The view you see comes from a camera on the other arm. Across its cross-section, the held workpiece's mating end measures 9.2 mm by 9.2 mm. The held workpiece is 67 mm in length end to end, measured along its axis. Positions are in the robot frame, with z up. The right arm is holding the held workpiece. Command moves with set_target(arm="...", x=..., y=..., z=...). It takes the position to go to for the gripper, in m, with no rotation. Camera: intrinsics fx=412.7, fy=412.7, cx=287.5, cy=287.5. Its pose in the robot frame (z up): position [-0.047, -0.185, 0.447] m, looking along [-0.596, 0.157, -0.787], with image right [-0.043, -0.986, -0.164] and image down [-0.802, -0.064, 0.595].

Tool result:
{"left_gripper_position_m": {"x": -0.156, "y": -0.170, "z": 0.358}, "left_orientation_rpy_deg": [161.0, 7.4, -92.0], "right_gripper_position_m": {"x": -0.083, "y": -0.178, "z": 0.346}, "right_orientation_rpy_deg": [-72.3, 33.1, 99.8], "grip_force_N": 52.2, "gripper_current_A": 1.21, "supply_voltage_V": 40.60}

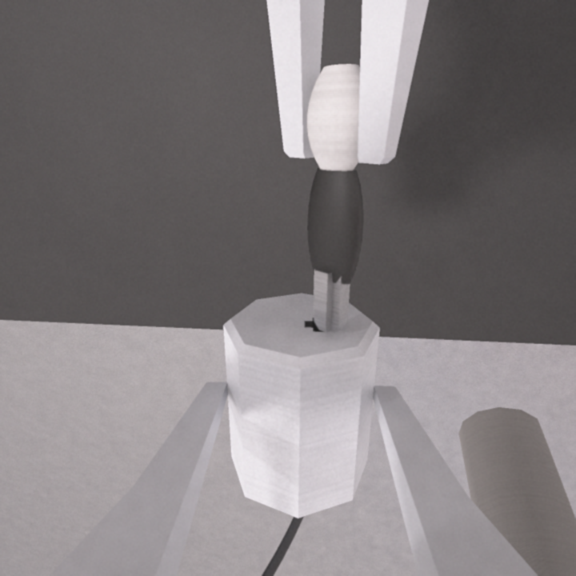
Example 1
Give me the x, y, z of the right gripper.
{"x": -0.083, "y": -0.178, "z": 0.346}
